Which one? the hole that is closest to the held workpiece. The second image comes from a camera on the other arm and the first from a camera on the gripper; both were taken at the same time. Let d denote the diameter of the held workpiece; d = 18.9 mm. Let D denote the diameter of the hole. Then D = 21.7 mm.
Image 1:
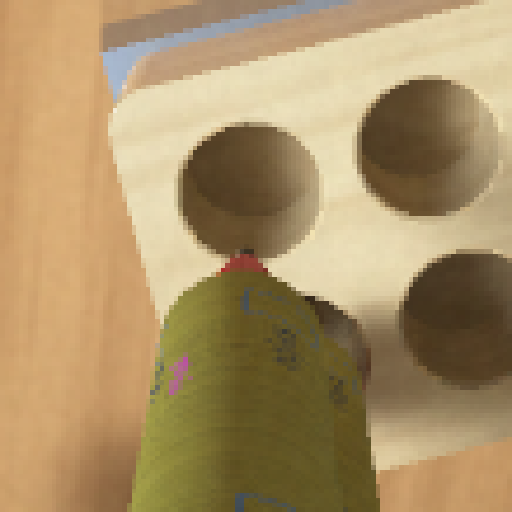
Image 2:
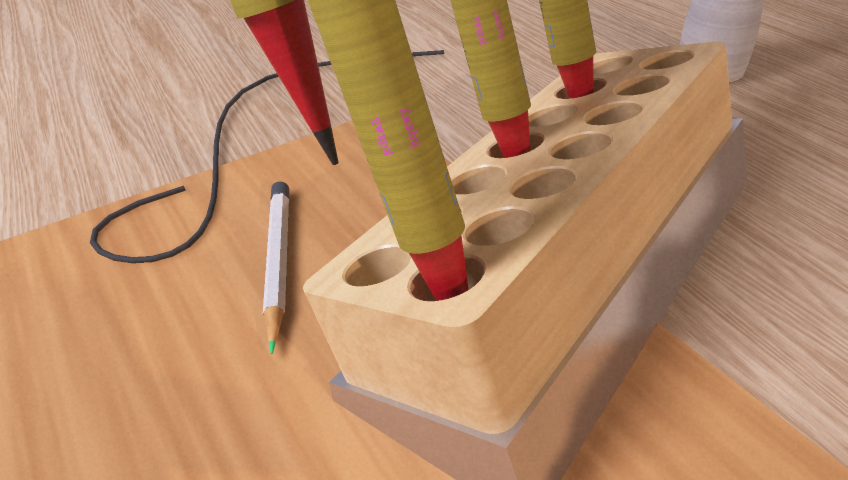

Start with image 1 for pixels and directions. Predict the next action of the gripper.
It's lined up and straight, so guide it straight in.
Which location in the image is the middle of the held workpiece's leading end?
(245, 254)
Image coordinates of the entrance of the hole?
(251, 193)
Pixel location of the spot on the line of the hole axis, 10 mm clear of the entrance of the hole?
(251, 208)
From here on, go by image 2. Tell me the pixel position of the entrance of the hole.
(377, 264)
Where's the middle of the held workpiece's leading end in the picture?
(335, 163)
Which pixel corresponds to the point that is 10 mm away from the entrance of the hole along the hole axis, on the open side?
(366, 237)
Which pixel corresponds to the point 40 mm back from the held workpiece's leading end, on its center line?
(280, 24)
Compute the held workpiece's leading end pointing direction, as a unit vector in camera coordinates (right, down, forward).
[0.29, 0.84, 0.46]
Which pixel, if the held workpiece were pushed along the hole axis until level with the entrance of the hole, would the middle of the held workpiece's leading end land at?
(376, 265)
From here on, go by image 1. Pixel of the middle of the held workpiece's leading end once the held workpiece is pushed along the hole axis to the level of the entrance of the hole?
(247, 197)
